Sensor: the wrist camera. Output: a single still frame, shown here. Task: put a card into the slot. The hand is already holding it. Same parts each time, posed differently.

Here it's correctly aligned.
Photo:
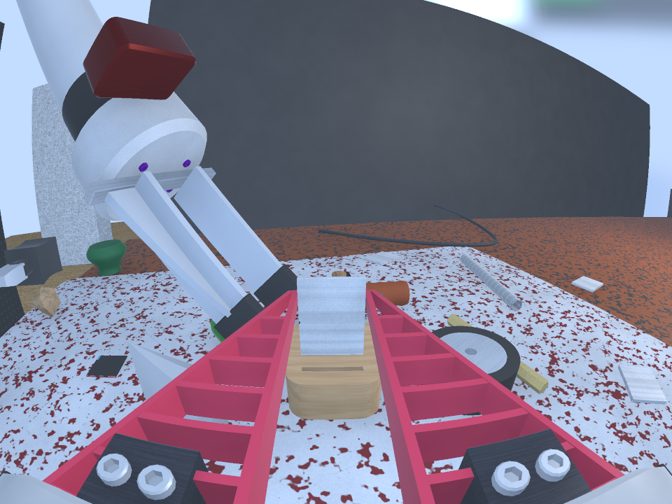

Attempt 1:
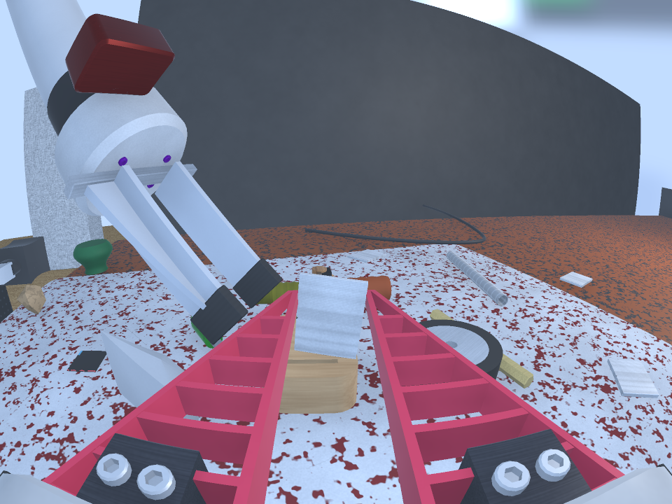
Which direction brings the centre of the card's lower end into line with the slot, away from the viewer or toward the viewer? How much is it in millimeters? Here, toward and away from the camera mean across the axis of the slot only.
toward, 0.1 mm

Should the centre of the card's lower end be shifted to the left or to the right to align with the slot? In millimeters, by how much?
left, 7.4 mm
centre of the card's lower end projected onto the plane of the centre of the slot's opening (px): (325, 360)
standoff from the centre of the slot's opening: 3.4 mm

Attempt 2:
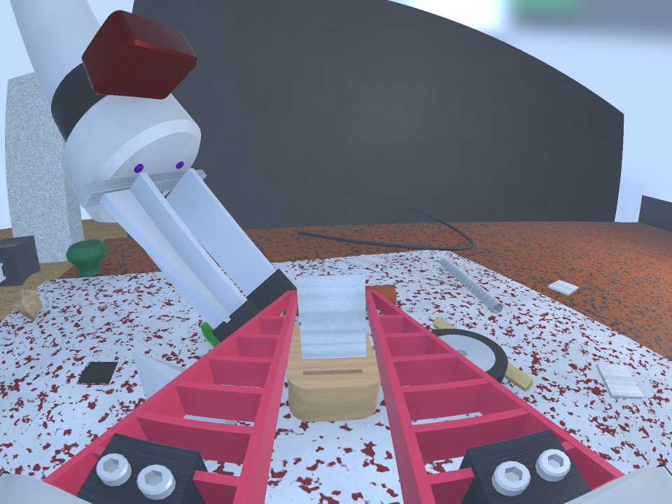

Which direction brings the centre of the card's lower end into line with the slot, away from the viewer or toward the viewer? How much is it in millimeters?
away, 5.3 mm

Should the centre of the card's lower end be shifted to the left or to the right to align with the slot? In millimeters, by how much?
left, 0.2 mm
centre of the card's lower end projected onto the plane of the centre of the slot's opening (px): (333, 380)
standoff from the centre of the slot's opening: 11.7 mm

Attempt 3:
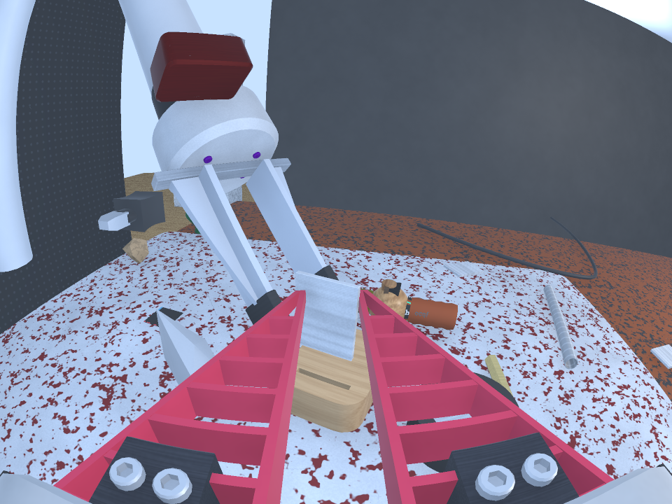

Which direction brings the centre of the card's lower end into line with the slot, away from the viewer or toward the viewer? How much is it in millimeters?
away, 0.3 mm

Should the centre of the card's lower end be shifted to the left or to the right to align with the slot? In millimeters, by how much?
0.0 mm
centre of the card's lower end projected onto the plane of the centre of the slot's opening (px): (322, 379)
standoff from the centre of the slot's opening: 16.0 mm

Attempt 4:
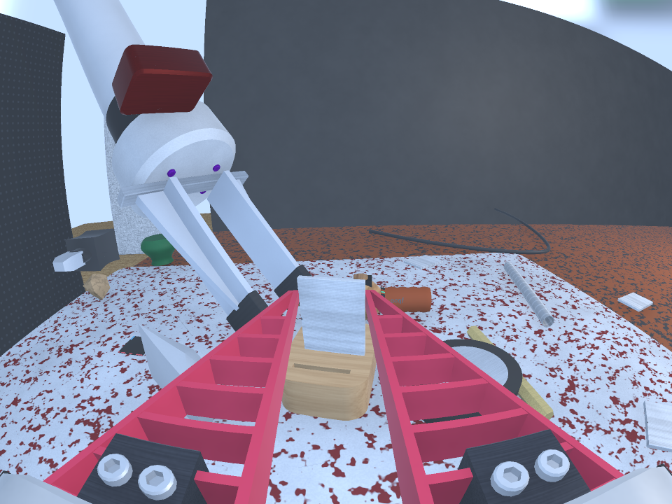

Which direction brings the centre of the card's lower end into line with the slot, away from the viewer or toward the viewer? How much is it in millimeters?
away, 2.3 mm

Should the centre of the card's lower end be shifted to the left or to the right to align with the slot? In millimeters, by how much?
left, 5.8 mm
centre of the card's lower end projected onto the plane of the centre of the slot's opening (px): (335, 371)
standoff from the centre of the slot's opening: 10.3 mm

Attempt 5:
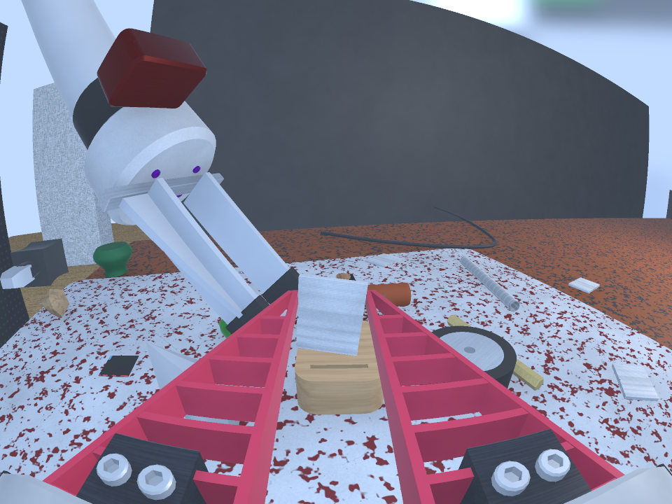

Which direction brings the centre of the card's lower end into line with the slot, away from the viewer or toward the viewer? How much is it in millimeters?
away, 4.5 mm

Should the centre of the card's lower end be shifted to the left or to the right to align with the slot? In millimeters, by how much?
right, 5.1 mm
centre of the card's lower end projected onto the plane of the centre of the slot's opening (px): (327, 373)
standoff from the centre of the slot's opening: 11.5 mm

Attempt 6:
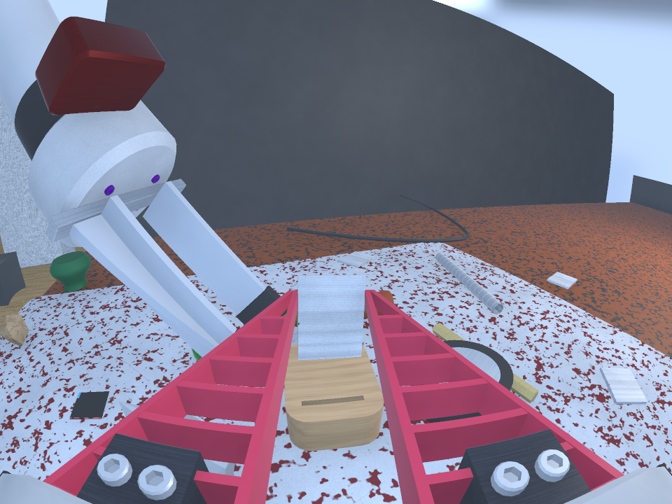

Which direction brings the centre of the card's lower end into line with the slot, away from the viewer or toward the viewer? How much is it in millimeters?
toward, 6.3 mm

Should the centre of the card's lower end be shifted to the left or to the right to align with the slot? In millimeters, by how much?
right, 1.2 mm
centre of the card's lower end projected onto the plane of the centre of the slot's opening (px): (330, 390)
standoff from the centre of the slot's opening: 17.2 mm

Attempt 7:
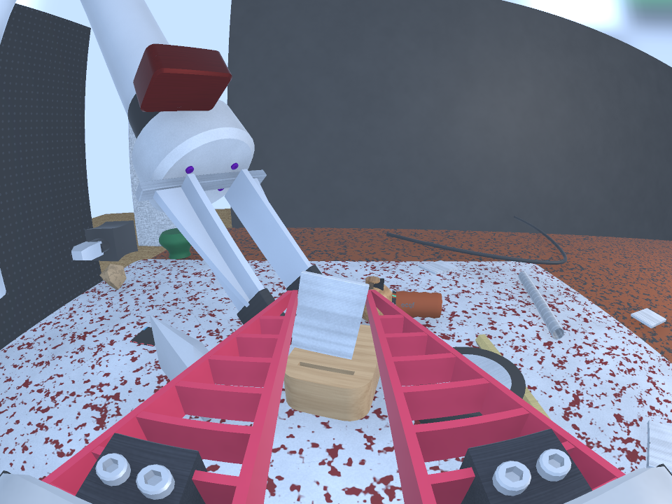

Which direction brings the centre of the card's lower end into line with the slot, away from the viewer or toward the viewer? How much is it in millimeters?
away, 4.8 mm

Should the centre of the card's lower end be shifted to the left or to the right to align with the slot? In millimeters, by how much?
right, 1.5 mm
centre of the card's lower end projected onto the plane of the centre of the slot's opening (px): (322, 375)
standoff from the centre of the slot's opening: 12.0 mm
